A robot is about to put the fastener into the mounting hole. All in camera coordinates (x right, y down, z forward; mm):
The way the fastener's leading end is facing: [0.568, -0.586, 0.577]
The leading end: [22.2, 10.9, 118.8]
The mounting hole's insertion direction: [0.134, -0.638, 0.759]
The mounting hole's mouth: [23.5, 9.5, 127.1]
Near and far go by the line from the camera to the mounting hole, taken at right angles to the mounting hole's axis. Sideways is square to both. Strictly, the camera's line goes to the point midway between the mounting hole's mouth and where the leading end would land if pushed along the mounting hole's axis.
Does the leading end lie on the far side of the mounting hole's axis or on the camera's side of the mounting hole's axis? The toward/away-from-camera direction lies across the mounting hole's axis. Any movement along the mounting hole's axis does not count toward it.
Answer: camera's side

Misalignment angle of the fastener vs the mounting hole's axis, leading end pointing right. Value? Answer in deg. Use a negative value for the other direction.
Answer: +27

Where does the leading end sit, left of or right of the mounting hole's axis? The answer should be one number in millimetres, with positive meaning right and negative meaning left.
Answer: +0.3

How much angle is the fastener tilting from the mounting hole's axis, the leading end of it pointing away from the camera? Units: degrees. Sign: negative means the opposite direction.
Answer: -1
